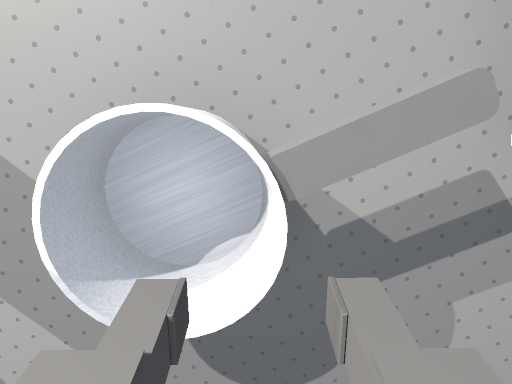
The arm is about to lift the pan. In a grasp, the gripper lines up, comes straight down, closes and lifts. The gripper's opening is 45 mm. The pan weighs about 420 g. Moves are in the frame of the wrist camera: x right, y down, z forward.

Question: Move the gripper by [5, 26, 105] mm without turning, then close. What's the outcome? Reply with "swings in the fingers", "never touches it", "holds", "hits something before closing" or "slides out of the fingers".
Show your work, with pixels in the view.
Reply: Open fingertips: [227, 293] and [302, 292]
Their height above the table: 17 mm
Way in: a finger hits the pan at [218, 327].
Answer: hits something before closing

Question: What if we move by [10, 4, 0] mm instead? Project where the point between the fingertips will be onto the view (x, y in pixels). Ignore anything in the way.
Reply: [288, 311]
